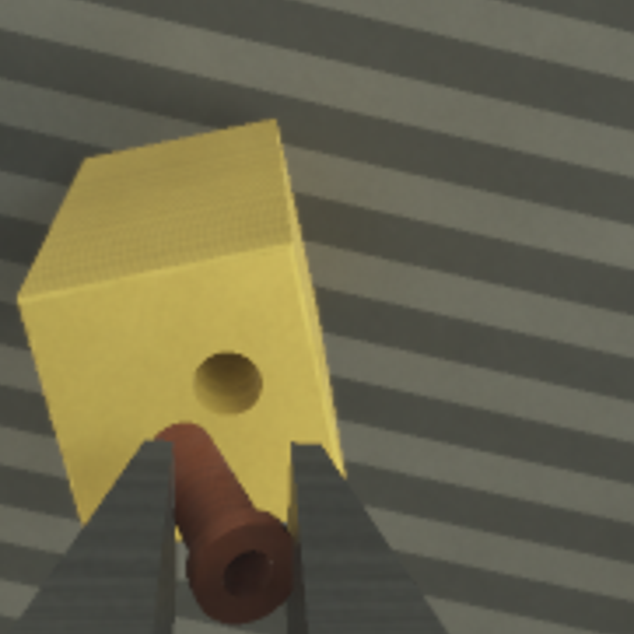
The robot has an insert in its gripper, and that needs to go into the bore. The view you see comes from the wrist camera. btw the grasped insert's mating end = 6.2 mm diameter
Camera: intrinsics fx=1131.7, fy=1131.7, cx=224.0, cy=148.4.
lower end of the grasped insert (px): (180, 454)
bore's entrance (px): (227, 384)
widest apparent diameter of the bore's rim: 70 px
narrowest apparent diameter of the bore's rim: 63 px
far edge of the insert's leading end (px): (178, 486)
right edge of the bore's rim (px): (262, 386)
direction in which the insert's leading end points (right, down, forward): [-0.31, -0.24, 0.92]
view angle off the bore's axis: 27°
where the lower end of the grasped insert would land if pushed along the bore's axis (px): (183, 414)
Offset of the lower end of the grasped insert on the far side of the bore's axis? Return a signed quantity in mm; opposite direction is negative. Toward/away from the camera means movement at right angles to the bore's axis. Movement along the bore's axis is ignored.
3.4
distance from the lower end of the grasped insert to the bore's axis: 5.1 mm
